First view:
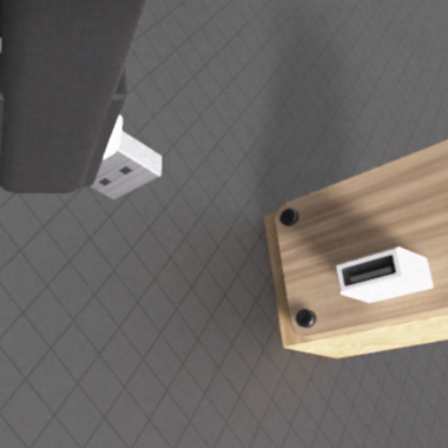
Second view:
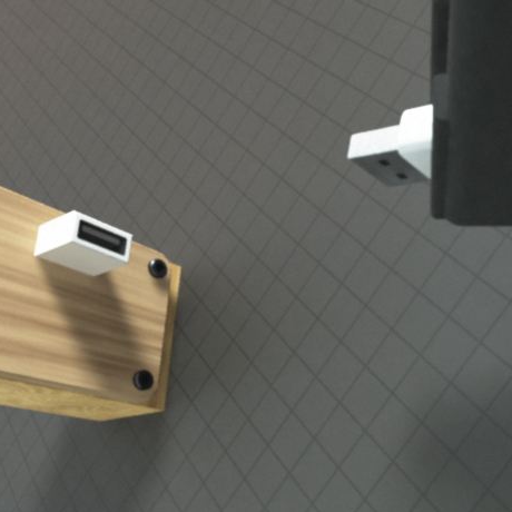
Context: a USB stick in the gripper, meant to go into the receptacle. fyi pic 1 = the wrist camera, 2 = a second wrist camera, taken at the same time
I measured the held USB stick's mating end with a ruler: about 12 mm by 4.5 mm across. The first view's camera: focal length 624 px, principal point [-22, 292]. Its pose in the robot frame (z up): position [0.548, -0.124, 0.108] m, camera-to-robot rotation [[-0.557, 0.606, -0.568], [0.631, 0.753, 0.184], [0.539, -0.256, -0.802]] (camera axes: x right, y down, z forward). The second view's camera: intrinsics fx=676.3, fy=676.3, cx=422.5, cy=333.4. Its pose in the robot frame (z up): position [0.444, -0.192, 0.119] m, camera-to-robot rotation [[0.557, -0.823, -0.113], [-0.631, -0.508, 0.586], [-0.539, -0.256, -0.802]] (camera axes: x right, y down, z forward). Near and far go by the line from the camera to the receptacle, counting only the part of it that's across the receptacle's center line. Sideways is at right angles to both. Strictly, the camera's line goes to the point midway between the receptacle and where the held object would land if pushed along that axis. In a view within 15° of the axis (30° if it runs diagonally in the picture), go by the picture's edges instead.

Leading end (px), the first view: [137, 179]
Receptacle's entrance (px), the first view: [367, 270]
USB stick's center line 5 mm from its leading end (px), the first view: [118, 167]
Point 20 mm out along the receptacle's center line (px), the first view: [323, 255]
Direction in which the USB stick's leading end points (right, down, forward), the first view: [0.82, 0.34, 0.46]
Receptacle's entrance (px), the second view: [102, 238]
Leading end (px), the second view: [370, 162]
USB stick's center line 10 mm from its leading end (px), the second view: [415, 154]
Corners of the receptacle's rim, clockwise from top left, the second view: [79, 218], [127, 238], [124, 256], [76, 237]
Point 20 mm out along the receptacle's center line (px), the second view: [156, 216]
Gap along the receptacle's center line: 77.8 mm
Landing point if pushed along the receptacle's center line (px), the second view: [109, 257]
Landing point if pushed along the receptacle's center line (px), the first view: [355, 257]
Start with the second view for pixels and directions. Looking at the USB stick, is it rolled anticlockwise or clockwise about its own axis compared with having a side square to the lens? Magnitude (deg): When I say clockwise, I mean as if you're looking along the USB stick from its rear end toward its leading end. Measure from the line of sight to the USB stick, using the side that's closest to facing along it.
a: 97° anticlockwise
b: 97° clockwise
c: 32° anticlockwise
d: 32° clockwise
d
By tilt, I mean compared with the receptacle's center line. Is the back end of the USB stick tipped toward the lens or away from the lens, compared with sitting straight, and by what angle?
Toward the lens, 7°
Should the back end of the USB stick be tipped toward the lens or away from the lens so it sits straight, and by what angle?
Away from the lens, 7°
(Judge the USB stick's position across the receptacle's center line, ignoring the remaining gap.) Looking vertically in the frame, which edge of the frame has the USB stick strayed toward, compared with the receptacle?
The bottom edge
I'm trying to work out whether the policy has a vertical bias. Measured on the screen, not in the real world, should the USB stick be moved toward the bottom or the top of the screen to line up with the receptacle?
Top
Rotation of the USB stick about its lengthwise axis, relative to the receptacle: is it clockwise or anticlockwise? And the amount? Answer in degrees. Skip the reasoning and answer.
0°
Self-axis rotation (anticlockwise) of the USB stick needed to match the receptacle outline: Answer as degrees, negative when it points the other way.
0
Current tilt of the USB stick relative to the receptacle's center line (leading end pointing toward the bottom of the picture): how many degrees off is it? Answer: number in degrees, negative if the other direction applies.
-8
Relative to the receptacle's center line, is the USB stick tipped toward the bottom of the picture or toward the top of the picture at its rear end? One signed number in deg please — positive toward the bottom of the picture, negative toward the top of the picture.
8
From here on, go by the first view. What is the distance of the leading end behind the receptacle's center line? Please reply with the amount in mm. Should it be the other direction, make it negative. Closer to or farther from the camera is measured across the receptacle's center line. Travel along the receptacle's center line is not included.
4.4
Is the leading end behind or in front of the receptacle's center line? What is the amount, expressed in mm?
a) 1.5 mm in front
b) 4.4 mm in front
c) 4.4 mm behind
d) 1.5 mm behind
c
